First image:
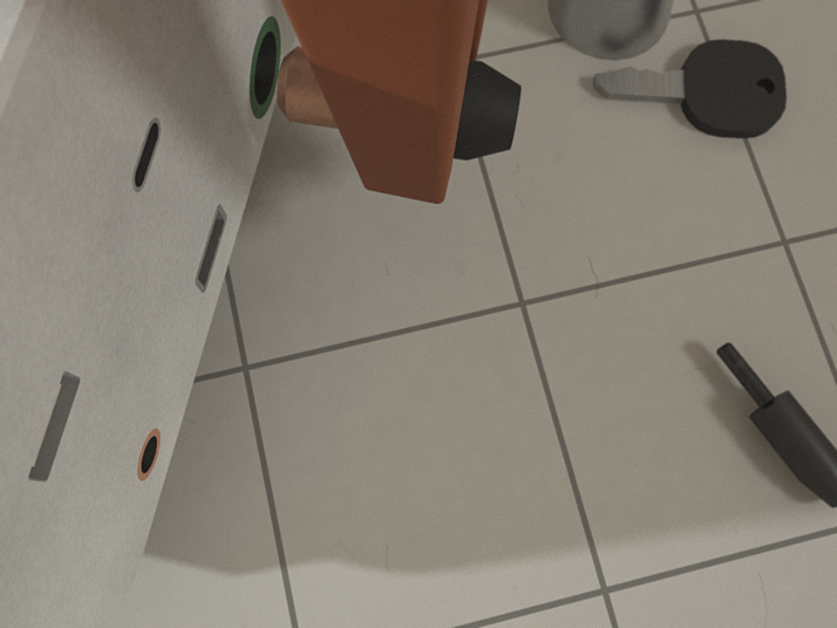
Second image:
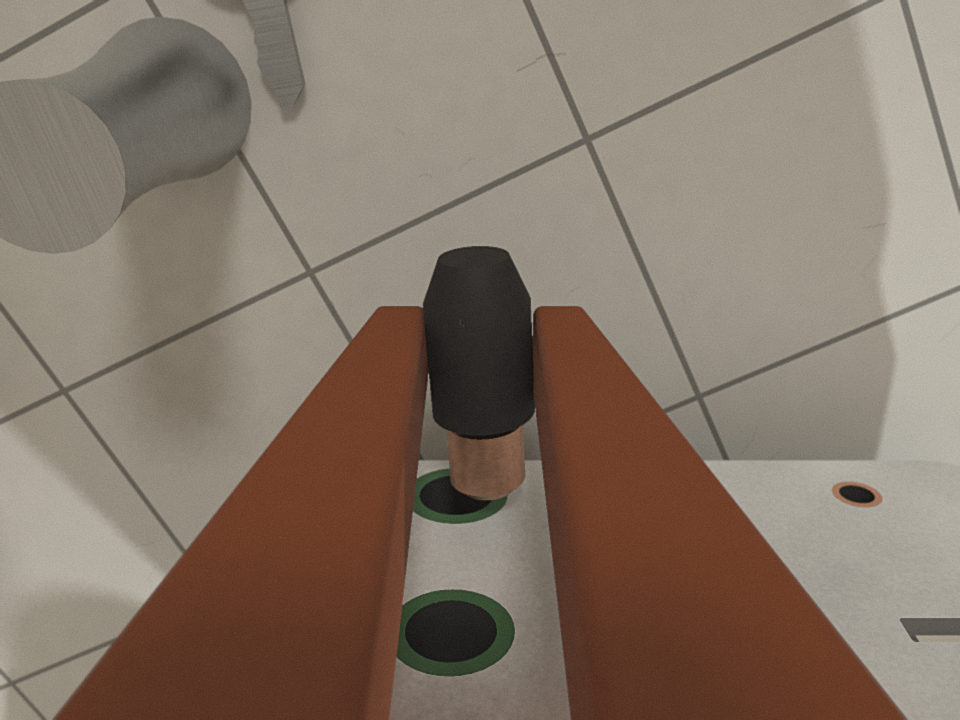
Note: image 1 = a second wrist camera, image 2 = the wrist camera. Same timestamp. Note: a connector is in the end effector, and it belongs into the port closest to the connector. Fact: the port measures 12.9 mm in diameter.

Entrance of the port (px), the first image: (265, 68)
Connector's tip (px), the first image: (283, 82)
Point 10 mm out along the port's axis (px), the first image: (320, 79)
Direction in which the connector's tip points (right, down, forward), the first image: [-0.99, -0.15, 0.02]
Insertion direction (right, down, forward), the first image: [-0.98, -0.21, 0.04]
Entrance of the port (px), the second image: (456, 494)
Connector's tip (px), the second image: (488, 486)
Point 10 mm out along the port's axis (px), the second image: (455, 444)
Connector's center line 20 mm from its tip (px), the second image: (481, 376)
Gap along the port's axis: 5.6 mm
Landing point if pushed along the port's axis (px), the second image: (488, 514)
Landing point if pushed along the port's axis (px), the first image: (251, 76)
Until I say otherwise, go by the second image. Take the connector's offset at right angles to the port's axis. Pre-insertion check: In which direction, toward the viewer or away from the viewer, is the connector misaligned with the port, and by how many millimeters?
Toward the viewer, 6.3 mm
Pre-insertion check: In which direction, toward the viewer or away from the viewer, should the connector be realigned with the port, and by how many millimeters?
Away from the viewer, 6.3 mm
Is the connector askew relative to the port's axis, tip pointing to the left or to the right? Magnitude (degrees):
Right, 3°
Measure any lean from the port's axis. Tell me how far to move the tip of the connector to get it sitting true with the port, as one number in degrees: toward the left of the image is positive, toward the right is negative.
3°
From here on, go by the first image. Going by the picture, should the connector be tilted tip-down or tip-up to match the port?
tip-up
